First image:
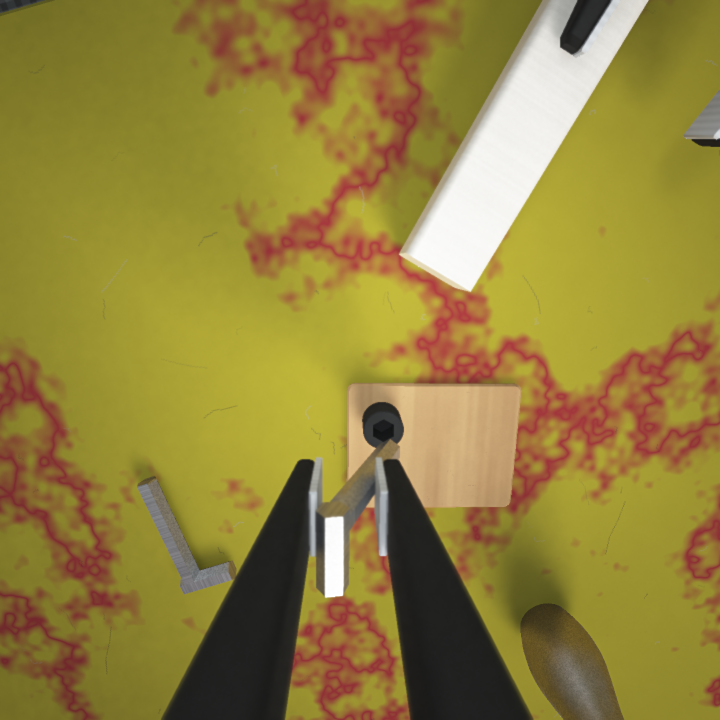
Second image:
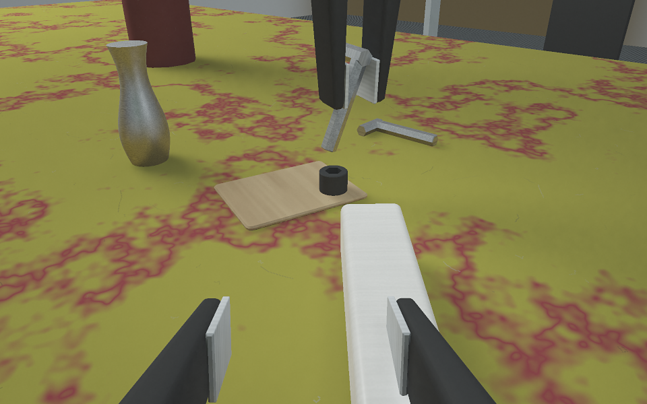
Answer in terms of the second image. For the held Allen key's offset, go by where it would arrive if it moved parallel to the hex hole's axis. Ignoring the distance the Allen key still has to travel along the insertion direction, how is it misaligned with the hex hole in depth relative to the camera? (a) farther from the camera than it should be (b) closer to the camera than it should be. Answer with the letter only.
a
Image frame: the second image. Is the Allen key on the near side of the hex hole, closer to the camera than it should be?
No
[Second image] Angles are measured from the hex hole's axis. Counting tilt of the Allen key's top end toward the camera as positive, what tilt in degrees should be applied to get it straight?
10°
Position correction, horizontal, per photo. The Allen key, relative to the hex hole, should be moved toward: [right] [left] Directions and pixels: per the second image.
Right
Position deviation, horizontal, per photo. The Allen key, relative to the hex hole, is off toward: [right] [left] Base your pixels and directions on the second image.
Left
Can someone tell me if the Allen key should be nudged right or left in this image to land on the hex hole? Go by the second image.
It should be nudged right.
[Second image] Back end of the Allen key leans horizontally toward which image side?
Right
